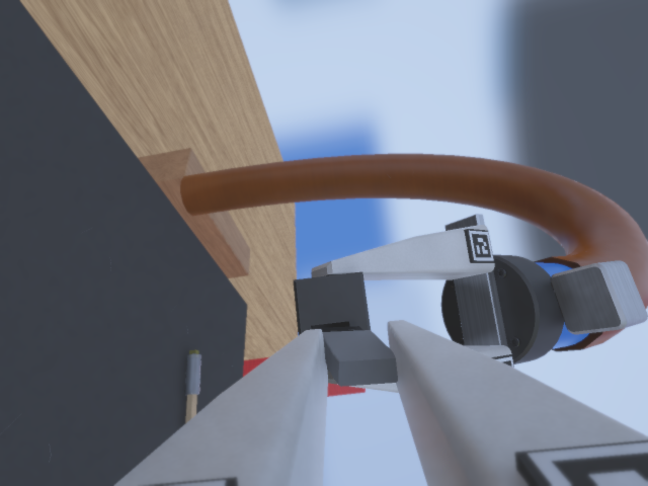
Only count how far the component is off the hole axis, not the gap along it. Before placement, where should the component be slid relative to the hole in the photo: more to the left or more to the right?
It should be slid more to the left.
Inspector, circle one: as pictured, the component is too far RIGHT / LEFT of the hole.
Right
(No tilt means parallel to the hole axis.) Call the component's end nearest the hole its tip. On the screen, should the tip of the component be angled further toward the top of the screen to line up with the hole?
No
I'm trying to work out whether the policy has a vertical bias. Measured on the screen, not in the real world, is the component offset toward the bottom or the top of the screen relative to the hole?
Bottom
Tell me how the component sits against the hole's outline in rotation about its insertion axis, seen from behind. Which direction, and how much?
Clockwise, 6 degrees
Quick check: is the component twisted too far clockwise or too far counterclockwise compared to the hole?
clockwise
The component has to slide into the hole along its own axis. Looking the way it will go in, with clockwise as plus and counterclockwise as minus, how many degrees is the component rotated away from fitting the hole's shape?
+6°
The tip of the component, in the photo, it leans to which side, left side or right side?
left
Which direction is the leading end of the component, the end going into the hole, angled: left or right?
left
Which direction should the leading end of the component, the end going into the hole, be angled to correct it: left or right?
right
